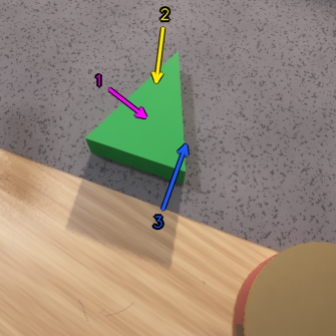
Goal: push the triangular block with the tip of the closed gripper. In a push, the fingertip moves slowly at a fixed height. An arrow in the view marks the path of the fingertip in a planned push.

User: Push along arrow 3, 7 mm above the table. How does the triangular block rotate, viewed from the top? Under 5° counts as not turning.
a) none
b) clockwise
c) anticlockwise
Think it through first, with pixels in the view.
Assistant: The push goes from (163, 209) to (185, 145).
In the view, it goes mostly up.
The center of mass is at (150, 124).
The push's line passes right of the center of mass.
Pushing up, right of the center of mass, turns it counterclockwise.
Answer: c
